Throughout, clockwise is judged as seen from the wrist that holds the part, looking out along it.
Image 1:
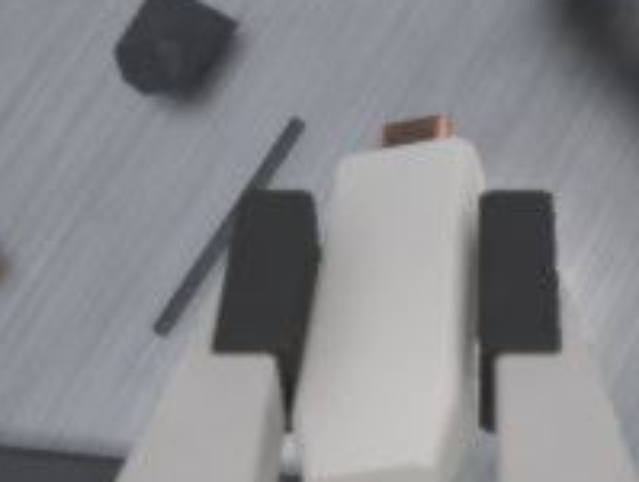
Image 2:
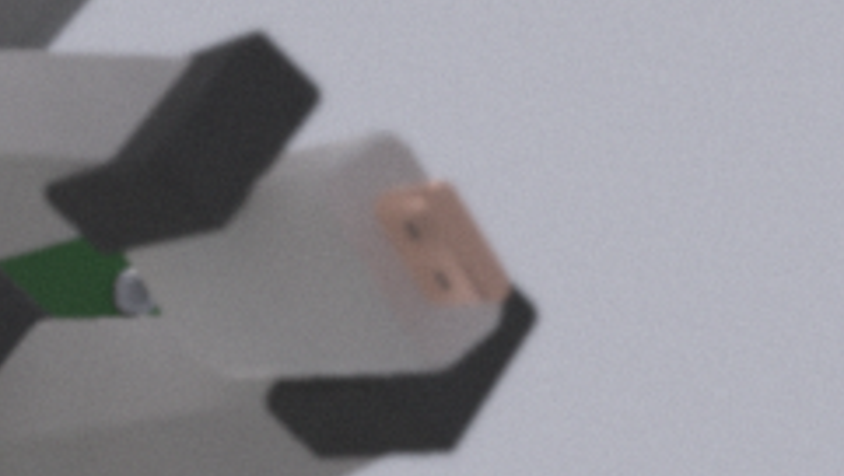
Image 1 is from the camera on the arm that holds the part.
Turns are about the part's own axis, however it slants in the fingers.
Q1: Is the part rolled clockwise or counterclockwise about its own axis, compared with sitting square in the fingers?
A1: counterclockwise
